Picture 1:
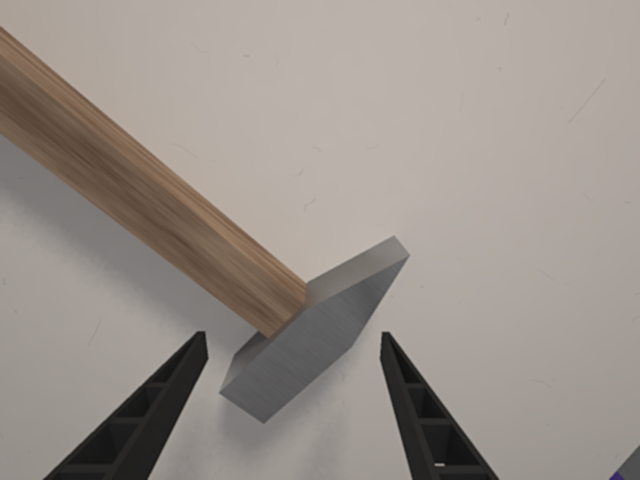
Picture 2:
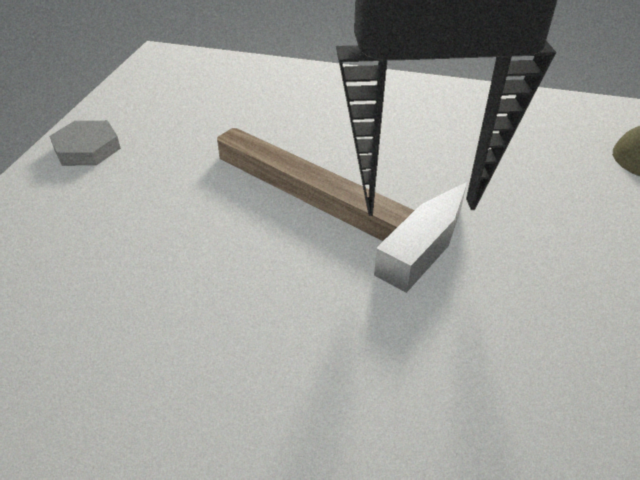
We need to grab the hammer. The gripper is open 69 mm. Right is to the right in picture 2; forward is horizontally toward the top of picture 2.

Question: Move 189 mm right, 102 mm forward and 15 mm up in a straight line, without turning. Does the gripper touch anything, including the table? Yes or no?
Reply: No
